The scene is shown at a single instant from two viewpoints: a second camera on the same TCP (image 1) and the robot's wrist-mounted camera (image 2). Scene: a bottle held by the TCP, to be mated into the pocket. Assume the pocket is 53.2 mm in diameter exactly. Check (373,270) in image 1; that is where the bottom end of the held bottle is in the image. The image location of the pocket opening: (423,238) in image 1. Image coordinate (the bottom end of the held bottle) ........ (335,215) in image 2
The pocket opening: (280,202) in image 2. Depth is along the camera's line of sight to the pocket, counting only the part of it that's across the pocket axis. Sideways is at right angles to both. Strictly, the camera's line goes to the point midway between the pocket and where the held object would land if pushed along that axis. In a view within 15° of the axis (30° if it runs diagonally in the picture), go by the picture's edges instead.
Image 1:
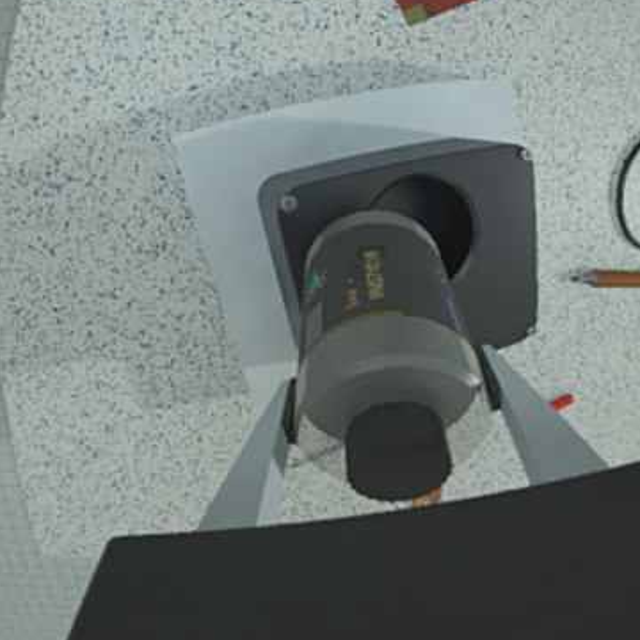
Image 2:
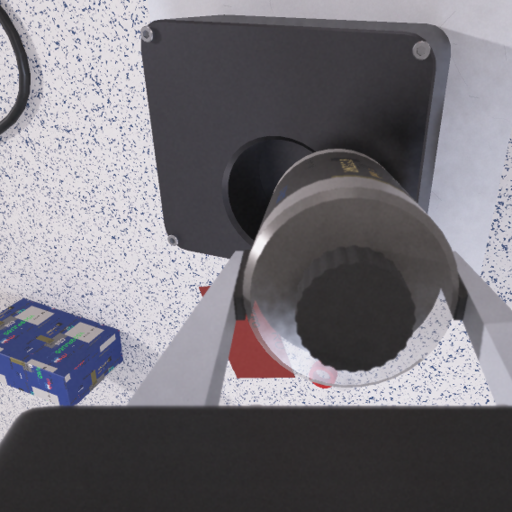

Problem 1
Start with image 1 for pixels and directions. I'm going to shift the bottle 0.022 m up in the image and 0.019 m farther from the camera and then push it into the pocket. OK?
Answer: No. Swing the bottle's rear end 20° up in the image and 7° farther from the camera, pivoting on its leading end. Then make that move, and guide it straight in.
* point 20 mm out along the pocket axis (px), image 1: (446,250)
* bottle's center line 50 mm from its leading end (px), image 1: (384,353)
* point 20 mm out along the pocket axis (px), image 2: (261,219)
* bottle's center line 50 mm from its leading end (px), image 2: (343,254)
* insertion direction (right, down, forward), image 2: [0.33, -0.45, 0.83]
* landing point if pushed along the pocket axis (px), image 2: (343,205)
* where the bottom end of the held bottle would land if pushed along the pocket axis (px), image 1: (362,262)

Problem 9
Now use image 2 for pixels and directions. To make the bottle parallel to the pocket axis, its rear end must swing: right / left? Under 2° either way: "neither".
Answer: left

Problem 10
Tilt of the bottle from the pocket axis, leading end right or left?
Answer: left
